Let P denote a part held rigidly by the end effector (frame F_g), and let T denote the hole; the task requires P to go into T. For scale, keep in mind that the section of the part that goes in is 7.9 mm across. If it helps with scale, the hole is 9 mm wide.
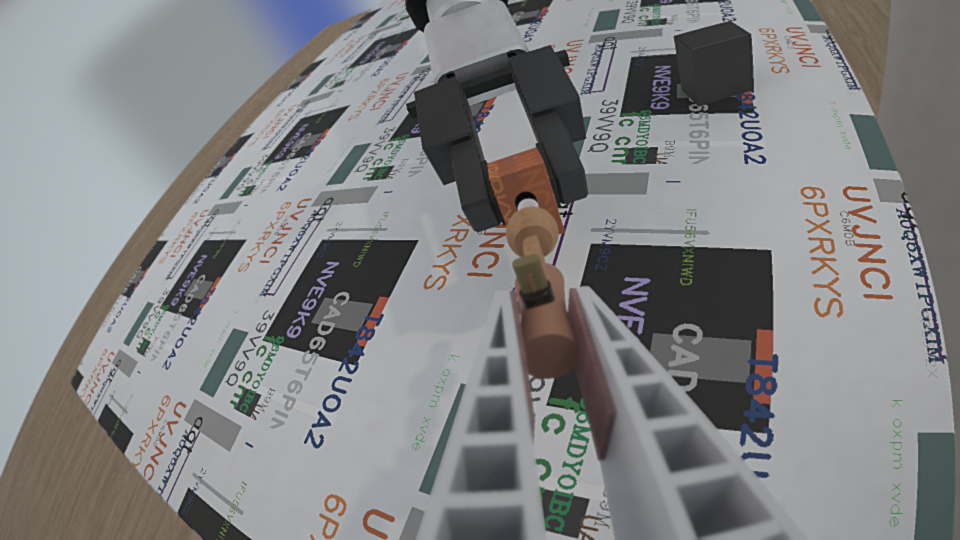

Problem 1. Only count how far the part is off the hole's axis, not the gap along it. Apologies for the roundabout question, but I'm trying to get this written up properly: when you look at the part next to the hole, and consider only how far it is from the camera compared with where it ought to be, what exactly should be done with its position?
Move it farther from the camera

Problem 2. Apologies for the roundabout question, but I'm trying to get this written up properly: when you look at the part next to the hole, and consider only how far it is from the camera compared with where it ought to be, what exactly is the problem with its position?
It's too close to the camera

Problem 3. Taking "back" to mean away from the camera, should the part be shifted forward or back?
back

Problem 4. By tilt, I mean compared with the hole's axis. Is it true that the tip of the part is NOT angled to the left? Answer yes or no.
yes

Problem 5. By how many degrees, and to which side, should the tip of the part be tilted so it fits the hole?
3° to the left

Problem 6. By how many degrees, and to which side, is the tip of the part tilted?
3° to the right
